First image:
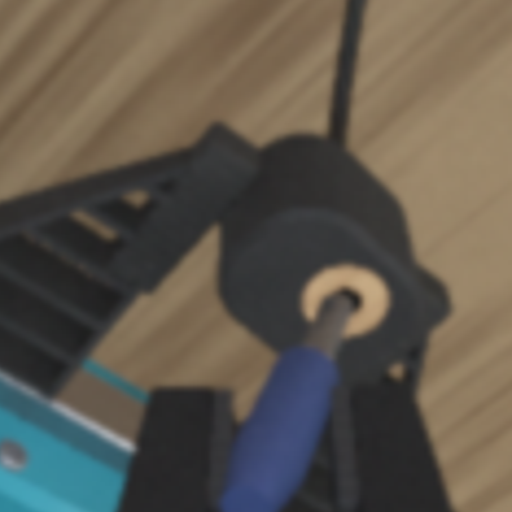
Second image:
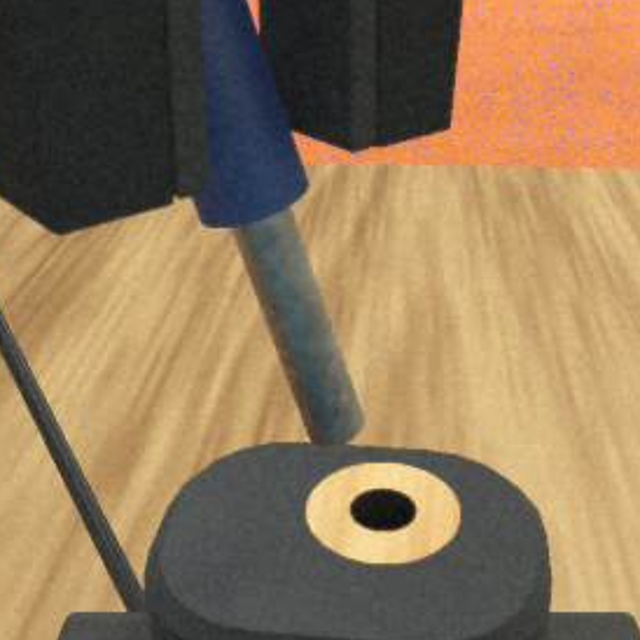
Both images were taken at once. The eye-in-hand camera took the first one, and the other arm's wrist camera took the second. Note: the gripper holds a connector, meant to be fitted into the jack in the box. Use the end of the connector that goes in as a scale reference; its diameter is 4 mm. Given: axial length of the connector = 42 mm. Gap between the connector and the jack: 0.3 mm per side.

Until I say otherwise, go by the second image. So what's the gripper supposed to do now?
Tilt the connector's back end 17° right, pivoting on its leading end. Move the connector 3 mm right and 1 mm closer to the camera. Then guide it straight in.
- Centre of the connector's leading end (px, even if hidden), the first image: (337, 305)
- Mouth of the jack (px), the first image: (345, 301)
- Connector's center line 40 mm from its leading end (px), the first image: (253, 494)
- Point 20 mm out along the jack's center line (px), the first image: (356, 405)
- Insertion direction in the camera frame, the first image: [0.03, -0.67, 0.75]
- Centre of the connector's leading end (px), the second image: (339, 434)
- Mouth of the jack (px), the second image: (383, 510)
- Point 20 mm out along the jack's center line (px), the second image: (385, 239)
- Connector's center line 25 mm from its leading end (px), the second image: (217, 98)
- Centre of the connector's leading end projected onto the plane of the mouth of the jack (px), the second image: (339, 497)
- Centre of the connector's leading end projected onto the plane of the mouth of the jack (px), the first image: (334, 282)
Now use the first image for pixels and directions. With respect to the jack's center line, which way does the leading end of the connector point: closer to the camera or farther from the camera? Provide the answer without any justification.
Farther
